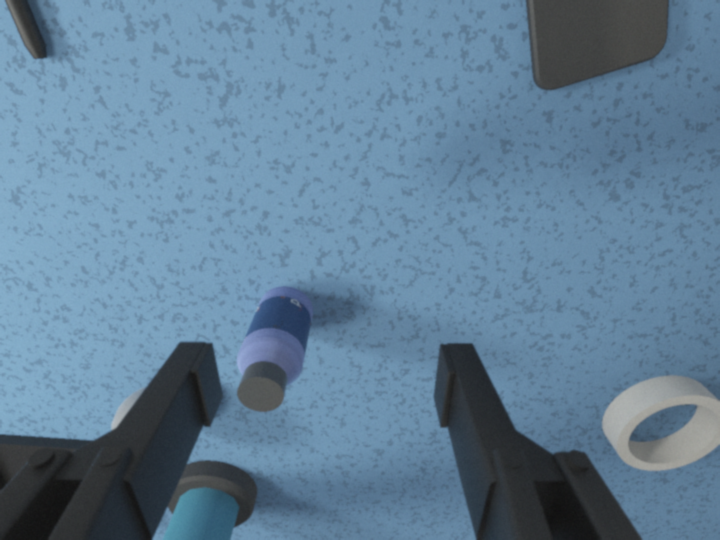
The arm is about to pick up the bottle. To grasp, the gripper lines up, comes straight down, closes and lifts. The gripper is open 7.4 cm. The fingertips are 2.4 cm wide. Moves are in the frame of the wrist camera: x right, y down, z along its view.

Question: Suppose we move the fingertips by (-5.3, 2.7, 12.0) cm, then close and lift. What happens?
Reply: It's held firmly, and lifts cleanly.

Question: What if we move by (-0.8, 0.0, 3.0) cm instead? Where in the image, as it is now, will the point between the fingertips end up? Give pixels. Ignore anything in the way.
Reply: (313, 351)

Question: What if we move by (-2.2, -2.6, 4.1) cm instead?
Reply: (286, 288)

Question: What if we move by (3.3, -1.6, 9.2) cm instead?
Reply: (397, 302)
